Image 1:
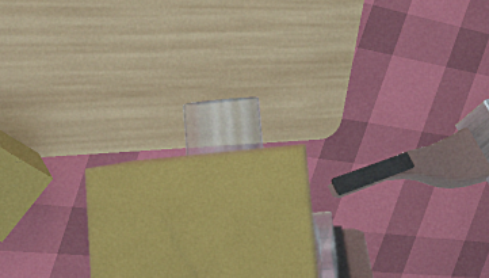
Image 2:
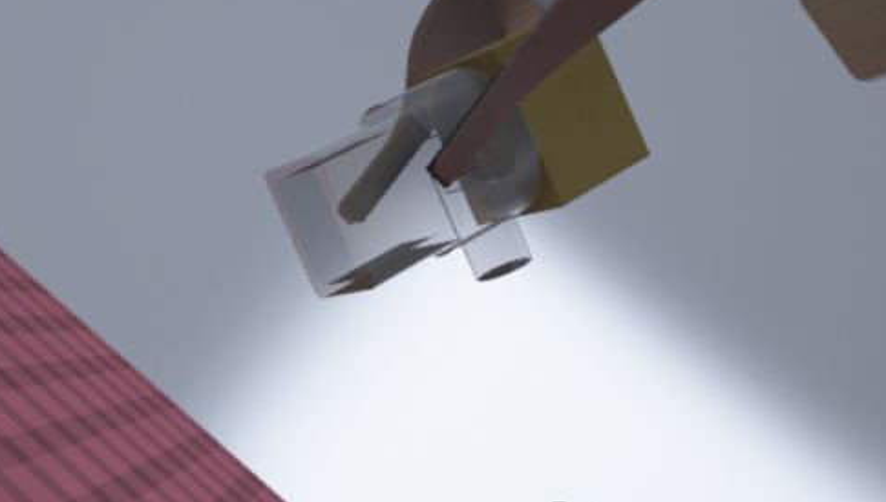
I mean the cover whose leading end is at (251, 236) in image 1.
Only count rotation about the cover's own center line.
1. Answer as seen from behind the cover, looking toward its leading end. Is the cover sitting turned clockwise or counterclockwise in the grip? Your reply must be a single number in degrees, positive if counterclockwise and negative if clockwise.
+5

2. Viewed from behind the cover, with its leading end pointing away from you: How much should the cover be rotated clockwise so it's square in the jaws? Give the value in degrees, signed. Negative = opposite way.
+5

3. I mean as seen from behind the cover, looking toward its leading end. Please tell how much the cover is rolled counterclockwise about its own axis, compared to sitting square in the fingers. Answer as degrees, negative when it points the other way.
+5
